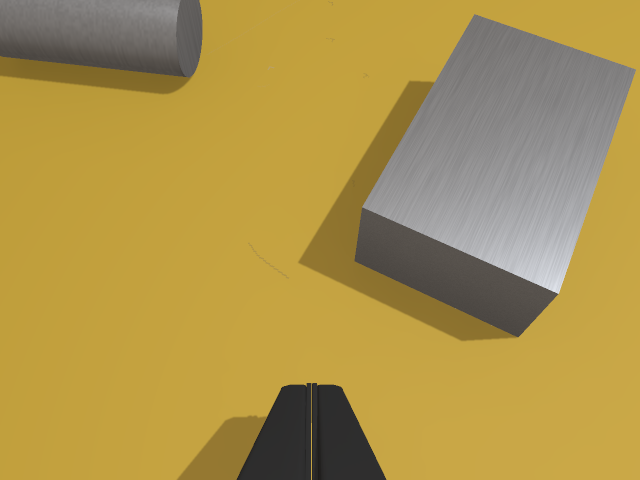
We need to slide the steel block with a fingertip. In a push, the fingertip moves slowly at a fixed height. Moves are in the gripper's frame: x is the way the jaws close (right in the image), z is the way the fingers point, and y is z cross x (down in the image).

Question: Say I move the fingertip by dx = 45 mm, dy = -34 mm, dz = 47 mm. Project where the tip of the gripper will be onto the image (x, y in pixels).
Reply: (464, 198)

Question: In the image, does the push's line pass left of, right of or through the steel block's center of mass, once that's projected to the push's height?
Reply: Through it

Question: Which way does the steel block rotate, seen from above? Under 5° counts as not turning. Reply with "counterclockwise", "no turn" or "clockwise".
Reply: no turn

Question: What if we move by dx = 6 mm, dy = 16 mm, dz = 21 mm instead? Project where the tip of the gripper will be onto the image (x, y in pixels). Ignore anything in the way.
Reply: (332, 388)

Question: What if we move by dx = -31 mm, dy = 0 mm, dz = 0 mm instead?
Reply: (184, 394)

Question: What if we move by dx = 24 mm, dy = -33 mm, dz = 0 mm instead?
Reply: (419, 274)

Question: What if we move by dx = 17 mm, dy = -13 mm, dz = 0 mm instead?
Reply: (382, 349)

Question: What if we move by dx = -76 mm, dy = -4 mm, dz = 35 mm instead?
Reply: (55, 305)

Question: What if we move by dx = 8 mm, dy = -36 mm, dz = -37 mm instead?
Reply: (365, 369)

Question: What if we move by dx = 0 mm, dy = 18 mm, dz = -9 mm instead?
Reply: (313, 477)
